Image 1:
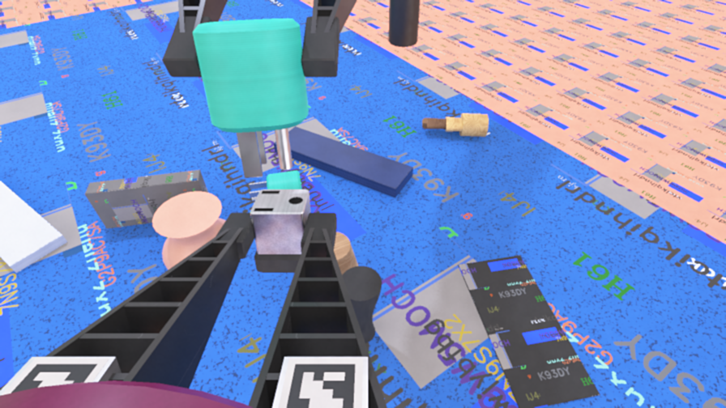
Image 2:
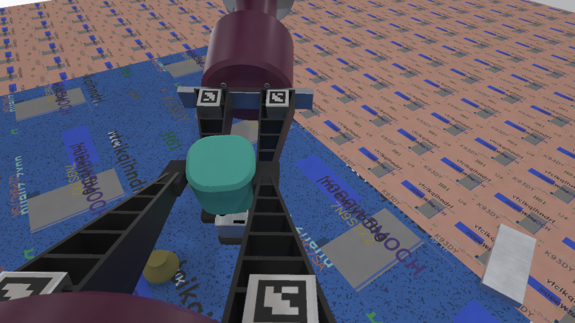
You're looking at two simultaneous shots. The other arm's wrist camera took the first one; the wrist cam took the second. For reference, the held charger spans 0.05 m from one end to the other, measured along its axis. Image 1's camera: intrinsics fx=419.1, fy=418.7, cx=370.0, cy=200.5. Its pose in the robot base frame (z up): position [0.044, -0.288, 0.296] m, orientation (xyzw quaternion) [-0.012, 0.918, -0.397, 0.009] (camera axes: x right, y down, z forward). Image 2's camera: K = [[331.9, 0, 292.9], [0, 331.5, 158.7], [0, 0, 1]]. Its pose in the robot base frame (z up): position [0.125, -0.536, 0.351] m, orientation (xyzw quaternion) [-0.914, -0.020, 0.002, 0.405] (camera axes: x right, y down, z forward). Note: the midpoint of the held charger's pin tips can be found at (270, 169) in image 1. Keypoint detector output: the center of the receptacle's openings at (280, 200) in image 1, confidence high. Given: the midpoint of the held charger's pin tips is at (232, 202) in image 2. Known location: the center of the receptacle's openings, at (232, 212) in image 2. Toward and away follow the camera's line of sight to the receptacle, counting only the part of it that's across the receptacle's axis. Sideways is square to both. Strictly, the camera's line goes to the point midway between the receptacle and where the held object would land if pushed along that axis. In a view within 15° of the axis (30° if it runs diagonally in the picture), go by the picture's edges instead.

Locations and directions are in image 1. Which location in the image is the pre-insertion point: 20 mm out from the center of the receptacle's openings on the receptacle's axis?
(274, 153)

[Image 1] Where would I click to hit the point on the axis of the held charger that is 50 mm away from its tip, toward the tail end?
(247, 23)

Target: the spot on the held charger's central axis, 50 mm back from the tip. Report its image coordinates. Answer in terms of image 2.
(220, 160)

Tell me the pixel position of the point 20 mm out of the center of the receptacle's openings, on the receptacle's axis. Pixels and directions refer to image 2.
(227, 196)

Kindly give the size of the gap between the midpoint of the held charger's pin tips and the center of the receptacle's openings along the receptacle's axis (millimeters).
13.4 mm

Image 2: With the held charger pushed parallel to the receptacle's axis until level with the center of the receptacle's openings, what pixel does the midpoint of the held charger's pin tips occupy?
(235, 212)

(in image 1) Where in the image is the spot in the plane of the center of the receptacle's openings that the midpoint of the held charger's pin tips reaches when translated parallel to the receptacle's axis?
(274, 200)

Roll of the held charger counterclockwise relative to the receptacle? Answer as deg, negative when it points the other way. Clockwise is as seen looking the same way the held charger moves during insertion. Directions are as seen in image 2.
7

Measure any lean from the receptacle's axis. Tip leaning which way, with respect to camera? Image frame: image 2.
Away from the camera.

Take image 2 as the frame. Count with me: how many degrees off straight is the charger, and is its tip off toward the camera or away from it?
6 degrees, away from the camera.

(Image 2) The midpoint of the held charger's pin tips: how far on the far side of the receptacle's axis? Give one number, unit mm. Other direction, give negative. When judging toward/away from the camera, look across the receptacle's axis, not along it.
-1.0
